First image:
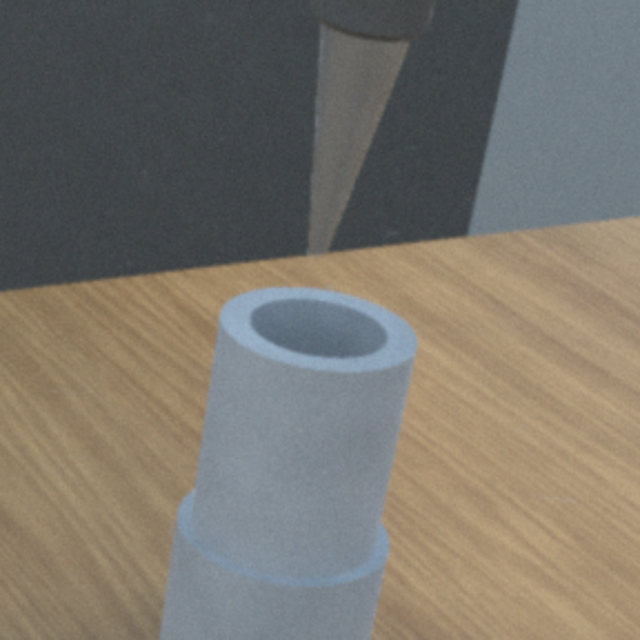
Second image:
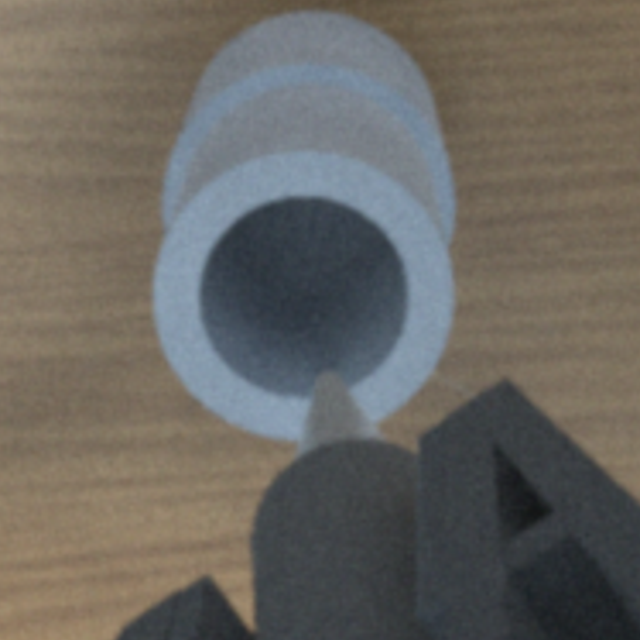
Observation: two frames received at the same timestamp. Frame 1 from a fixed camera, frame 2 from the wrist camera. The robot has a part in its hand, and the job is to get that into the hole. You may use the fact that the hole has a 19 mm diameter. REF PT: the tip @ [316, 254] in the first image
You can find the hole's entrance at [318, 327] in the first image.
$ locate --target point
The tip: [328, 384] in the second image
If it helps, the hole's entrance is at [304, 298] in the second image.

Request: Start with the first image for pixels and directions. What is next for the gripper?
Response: Tilt the part's rear end 2.5 degrees left and 2.8 degrees farther from the camera, pivoting on its tip. Shift the part 4.1 mm farther from the camera. Then push it straight in.
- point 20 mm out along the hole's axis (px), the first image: [343, 187]
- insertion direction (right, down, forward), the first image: [-0.09, 0.85, 0.52]
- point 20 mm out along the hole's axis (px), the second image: [299, 372]
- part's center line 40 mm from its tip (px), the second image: [366, 591]
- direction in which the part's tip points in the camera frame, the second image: [-0.11, -0.18, 0.98]
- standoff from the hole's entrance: 11.9 mm
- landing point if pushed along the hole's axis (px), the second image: [329, 339]
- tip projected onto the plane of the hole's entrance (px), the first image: [302, 337]
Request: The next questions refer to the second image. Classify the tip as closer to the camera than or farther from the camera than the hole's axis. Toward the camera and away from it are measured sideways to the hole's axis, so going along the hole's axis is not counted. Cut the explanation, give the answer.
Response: farther
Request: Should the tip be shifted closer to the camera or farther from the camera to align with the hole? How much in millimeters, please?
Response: closer, 3.8 mm
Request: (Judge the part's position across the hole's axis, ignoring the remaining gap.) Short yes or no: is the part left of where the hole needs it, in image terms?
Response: No
